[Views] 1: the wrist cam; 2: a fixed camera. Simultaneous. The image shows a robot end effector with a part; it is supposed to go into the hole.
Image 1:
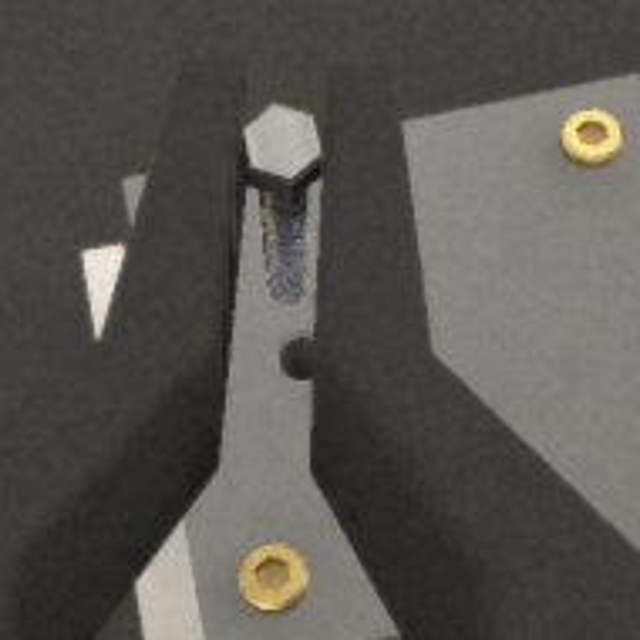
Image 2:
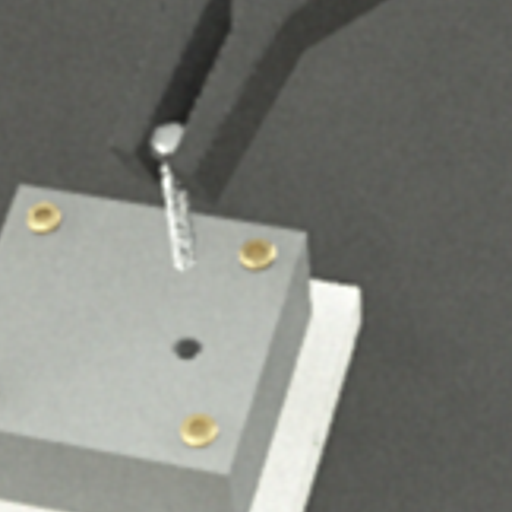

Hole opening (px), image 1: [302, 356]
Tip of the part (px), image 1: [286, 285]
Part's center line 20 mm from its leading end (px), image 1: [282, 160]
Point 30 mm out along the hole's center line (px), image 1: [271, 141]
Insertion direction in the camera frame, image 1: [0.09, 0.57, 0.82]
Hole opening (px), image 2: [187, 347]
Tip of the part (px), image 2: [185, 261]
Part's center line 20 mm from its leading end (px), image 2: [172, 151]
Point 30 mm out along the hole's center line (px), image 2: [165, 212]
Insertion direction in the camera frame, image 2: [0.14, 0.54, 0.83]
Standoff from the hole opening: 16 mm
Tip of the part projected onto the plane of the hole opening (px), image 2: [196, 332]
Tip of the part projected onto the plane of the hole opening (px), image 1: [301, 389]
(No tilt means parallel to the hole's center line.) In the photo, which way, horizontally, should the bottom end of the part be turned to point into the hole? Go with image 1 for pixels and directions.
Right
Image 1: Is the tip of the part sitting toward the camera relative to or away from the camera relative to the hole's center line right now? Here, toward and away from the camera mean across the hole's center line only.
Toward
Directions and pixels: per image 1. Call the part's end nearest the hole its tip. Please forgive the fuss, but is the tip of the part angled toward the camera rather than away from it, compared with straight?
No
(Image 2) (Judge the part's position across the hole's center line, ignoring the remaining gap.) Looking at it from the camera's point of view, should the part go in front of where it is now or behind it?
front
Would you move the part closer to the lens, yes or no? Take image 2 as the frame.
Yes
